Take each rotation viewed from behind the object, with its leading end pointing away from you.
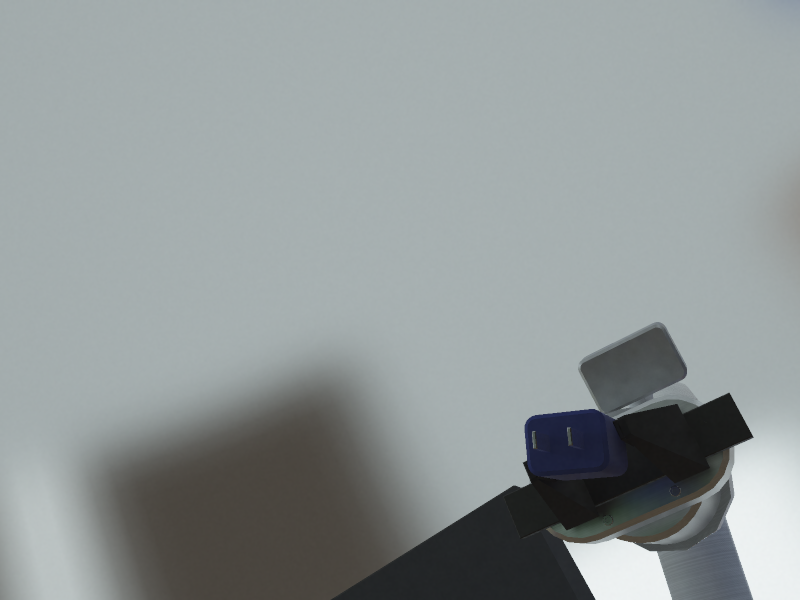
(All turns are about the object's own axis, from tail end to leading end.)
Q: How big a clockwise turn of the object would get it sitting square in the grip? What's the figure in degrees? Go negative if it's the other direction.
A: 19
